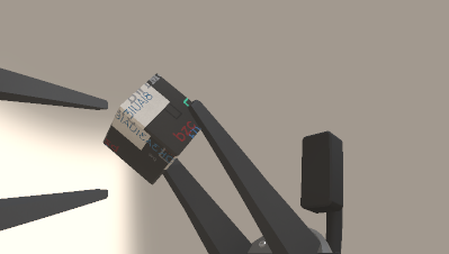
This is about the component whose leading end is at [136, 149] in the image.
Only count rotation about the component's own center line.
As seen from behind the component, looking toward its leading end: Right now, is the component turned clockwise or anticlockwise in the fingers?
Clockwise

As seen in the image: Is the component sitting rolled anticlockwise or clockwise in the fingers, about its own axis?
Anticlockwise

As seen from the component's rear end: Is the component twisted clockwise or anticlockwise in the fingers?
Clockwise
